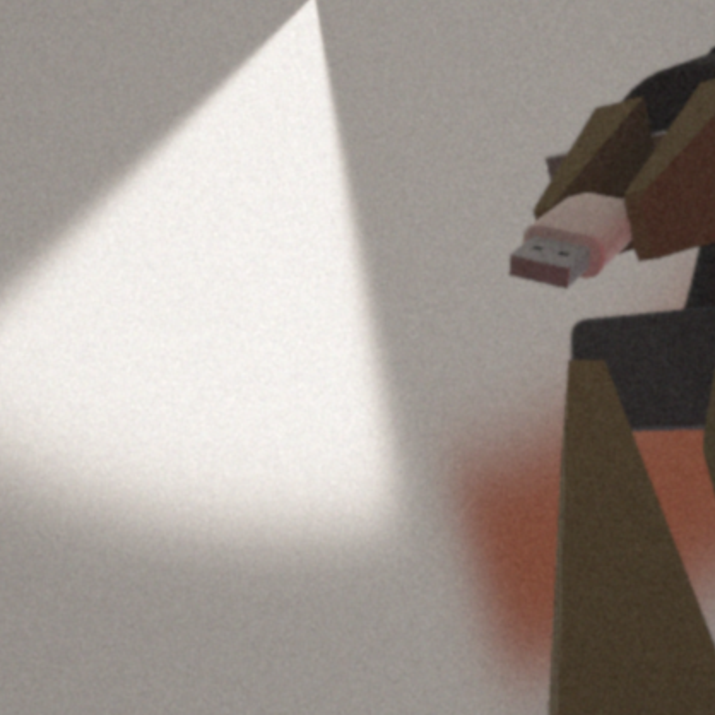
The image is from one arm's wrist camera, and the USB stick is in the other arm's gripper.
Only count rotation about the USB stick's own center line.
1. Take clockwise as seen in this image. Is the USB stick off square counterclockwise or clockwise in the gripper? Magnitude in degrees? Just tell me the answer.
Clockwise, 20°

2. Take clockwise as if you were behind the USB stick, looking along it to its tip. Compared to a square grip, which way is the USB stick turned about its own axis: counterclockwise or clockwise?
Counterclockwise

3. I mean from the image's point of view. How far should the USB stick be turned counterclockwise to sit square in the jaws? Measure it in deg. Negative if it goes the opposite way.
20

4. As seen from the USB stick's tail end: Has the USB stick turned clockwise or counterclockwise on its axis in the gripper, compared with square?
Counterclockwise
